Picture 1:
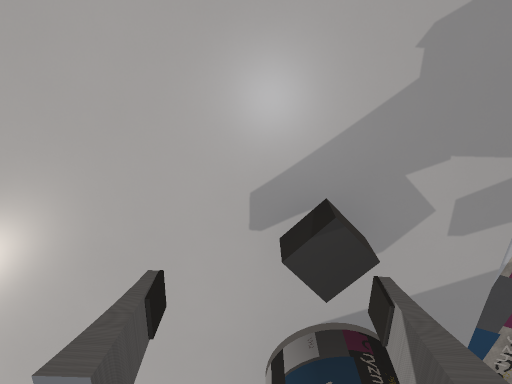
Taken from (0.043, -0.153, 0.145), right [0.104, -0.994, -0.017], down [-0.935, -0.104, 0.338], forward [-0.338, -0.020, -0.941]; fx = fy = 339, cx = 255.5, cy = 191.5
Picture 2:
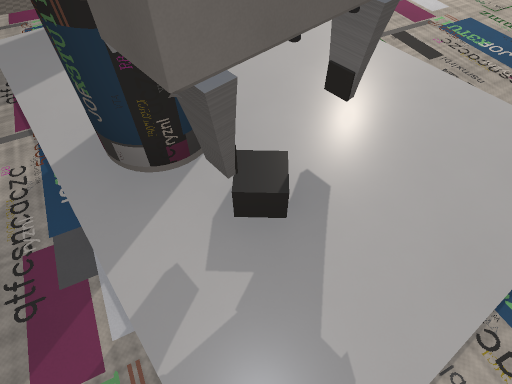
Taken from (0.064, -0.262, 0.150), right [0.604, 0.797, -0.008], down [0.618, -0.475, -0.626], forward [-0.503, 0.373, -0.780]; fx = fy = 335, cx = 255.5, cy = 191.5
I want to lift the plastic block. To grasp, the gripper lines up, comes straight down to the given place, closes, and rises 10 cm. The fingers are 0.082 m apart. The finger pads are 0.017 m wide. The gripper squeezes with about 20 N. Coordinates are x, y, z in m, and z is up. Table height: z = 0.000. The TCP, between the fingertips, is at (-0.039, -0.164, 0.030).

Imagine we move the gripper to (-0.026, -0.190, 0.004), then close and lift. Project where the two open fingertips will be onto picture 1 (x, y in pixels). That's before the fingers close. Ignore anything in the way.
(236, 235) and (413, 240)

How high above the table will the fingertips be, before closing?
0.004 m

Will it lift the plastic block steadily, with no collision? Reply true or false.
true
